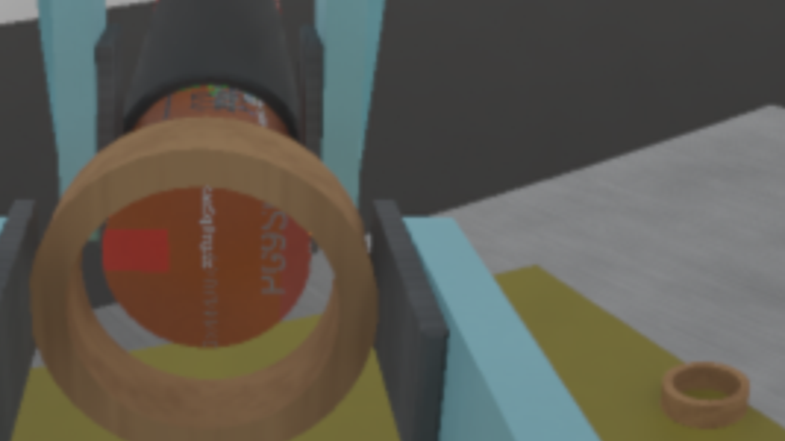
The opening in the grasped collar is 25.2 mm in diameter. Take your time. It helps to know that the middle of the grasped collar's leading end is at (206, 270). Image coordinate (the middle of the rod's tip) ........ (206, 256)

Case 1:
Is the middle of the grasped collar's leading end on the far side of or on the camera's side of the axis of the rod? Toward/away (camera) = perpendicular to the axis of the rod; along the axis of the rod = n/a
camera's side

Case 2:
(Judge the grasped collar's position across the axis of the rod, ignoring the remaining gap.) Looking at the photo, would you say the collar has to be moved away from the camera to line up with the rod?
Yes

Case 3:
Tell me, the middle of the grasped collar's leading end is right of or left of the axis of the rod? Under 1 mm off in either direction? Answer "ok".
ok

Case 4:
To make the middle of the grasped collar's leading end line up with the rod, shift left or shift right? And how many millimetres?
0 mm
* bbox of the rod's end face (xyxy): [102, 159, 311, 347]
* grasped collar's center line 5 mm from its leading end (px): (204, 292)
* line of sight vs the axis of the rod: 24°
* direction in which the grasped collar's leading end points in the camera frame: [0.02, -0.21, 0.98]
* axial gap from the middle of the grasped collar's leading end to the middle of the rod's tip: 16 mm
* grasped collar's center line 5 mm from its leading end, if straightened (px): (206, 292)
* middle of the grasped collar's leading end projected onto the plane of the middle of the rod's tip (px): (209, 210)
